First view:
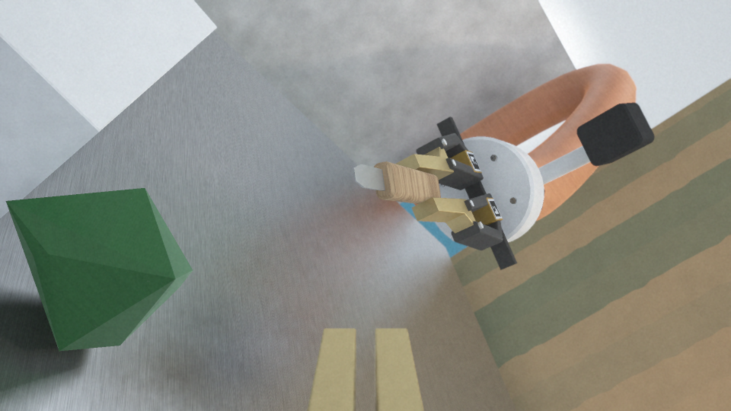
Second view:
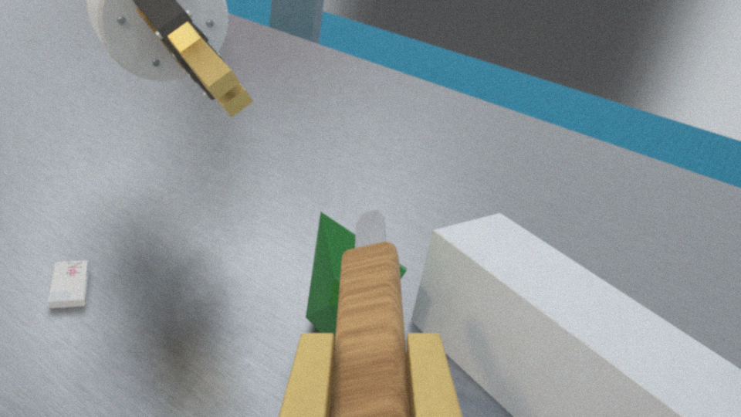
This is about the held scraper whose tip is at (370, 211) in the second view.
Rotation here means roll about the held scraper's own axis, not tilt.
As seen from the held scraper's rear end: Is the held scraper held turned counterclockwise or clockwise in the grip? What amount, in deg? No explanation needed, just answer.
15° counterclockwise
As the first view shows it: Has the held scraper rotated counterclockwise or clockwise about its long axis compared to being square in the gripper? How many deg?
15° clockwise
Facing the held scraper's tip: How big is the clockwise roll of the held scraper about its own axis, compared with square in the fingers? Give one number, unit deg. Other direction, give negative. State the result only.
15
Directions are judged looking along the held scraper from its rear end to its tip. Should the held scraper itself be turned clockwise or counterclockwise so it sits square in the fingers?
clockwise
